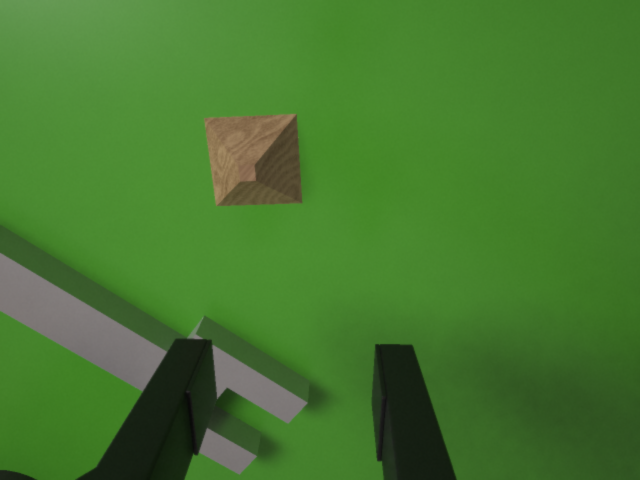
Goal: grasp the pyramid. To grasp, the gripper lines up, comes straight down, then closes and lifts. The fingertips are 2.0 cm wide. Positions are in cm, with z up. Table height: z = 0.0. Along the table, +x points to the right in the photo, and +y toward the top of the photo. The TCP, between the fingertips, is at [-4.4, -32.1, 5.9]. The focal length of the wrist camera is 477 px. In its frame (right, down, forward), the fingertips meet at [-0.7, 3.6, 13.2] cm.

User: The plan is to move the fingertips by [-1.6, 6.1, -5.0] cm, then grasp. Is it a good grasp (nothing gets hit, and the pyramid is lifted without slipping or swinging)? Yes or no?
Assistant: No

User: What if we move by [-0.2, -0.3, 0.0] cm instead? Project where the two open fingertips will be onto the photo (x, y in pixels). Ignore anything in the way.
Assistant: [209, 376] and [366, 381]

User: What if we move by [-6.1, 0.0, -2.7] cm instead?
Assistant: [52, 313] and [183, 316]

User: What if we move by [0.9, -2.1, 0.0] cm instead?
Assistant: [251, 428] and [401, 432]
